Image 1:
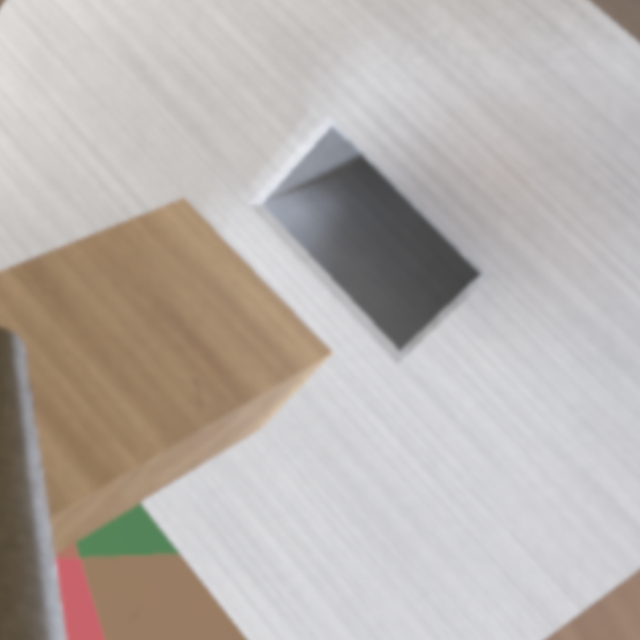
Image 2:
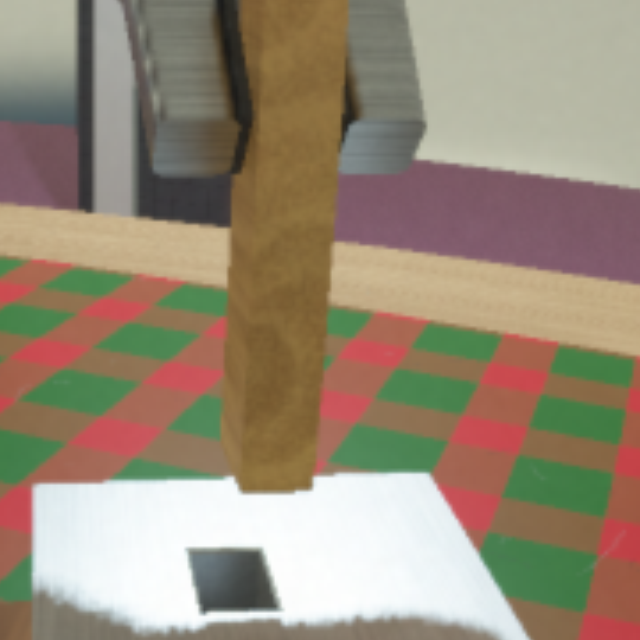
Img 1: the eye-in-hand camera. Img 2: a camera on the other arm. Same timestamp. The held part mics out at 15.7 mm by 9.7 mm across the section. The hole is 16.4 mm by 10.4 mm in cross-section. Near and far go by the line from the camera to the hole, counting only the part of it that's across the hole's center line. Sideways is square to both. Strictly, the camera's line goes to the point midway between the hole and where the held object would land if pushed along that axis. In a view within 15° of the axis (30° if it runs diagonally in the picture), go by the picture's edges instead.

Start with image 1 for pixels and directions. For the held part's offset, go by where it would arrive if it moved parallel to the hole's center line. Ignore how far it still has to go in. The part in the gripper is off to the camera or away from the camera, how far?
Away from the camera, 3.5 mm.
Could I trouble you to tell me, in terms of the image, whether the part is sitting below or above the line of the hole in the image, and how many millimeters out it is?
Below, 0.8 mm
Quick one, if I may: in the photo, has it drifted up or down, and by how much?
Down, 0.8 mm
